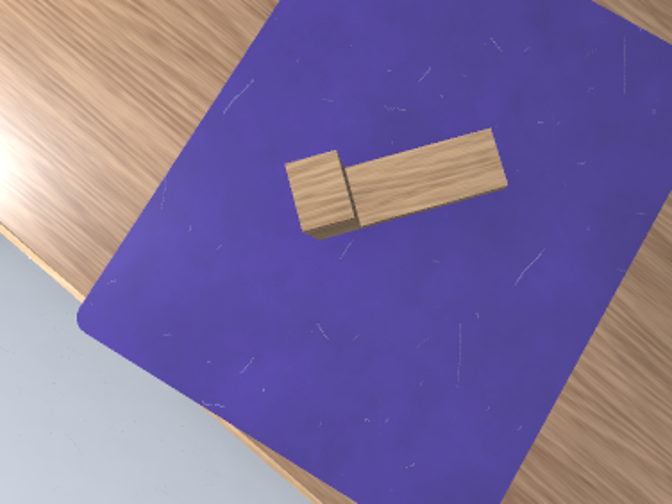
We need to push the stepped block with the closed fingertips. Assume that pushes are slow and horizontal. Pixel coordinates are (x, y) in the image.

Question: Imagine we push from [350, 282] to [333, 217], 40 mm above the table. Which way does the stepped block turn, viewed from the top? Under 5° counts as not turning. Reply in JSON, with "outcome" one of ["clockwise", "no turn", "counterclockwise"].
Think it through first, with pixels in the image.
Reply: In the image, it goes mostly up.
The center of mass is at [372, 189]. Projected to the push's height, it's at [370, 181].
The push's line passes left of the center of mass.
Pushing up, left of the center of mass, turns it clockwise.
Answer: {"outcome": "clockwise"}
